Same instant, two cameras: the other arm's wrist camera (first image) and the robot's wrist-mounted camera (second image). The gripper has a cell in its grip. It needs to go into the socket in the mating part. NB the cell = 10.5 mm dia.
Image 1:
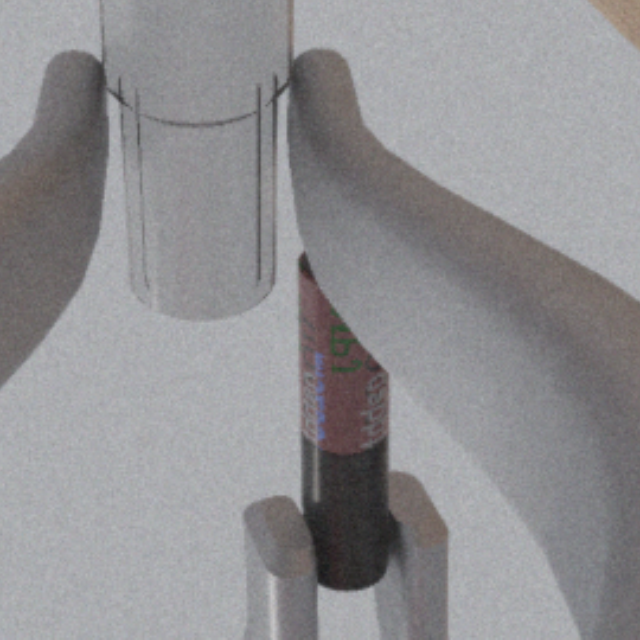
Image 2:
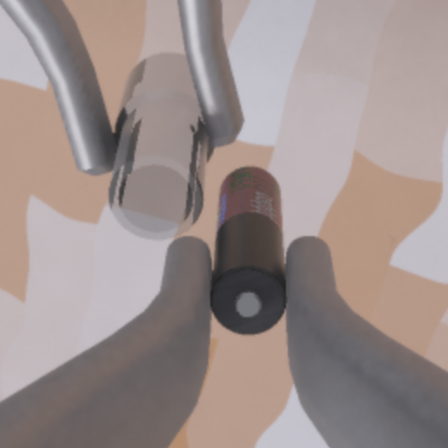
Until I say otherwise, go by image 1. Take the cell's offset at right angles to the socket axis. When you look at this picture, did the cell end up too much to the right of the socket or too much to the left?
right
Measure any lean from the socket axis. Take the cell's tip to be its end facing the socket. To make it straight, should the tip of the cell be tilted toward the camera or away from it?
The tip should be tilted 7° toward the camera.
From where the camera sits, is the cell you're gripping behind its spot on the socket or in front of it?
Behind
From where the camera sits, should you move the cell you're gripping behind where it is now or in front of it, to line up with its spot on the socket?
In front
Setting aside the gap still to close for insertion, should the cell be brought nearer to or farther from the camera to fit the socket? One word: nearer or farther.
nearer
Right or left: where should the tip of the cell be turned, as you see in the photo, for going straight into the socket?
right
